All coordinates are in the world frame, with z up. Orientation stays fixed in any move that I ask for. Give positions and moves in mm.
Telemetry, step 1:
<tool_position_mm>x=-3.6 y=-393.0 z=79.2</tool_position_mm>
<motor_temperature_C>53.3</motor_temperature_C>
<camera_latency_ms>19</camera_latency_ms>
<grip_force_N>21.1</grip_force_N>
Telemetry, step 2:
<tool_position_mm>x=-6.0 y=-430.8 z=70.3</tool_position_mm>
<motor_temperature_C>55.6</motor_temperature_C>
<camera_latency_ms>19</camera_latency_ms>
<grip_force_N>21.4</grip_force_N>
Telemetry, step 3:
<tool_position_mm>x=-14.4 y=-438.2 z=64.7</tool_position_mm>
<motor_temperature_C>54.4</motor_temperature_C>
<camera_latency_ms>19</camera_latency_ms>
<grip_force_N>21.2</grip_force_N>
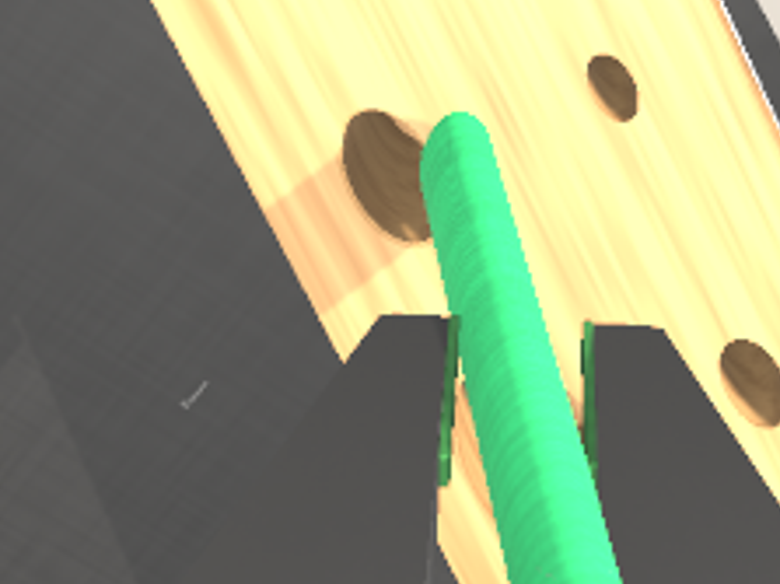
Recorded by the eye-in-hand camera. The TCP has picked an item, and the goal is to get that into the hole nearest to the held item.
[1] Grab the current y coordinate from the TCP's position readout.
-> -438.2
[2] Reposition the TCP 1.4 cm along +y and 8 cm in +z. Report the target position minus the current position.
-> x=0.0 y=14.0 z=80.0
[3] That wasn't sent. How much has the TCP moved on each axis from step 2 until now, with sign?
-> x=-8.4 y=-7.4 z=-5.6
